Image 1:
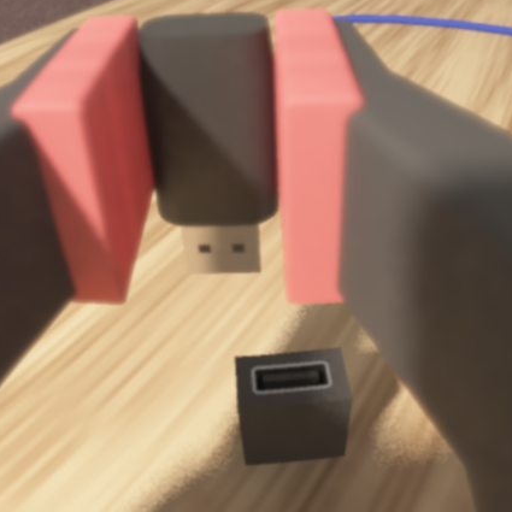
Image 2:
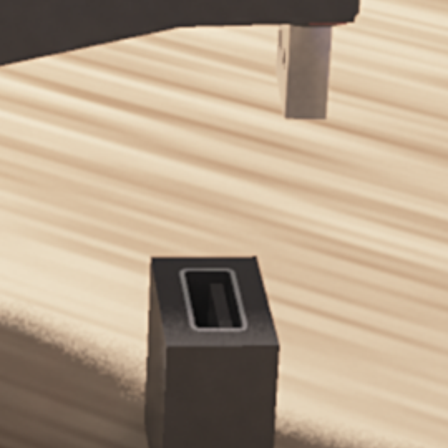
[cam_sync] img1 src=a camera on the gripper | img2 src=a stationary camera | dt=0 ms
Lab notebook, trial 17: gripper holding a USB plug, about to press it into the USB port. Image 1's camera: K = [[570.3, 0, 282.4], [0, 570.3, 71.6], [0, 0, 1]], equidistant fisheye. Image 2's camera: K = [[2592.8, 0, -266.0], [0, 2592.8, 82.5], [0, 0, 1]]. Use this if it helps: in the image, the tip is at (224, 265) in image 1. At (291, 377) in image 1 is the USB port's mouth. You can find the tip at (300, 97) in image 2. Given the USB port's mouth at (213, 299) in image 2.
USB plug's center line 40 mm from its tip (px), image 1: (204, 32)
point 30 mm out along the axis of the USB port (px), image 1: (289, 252)
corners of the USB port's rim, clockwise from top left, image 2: (183, 271), (230, 270), (244, 329), (195, 329)
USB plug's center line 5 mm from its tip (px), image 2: (303, 54)
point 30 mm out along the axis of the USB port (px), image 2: (225, 46)
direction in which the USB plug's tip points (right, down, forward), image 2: [0.04, 0.91, 0.42]
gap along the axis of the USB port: 19.5 mm
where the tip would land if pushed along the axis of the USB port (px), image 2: (291, 255)
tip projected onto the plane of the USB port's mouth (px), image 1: (233, 340)
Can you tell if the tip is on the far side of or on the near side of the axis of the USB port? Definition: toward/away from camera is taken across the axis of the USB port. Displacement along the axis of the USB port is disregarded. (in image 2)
far side
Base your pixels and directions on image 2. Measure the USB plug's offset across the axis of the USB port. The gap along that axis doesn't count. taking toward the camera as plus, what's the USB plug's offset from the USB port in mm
-11.0 mm
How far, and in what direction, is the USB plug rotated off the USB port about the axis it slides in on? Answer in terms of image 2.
3 degrees clockwise
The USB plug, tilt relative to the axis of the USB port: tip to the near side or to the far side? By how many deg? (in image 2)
0°
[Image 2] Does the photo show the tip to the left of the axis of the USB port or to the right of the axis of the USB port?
right
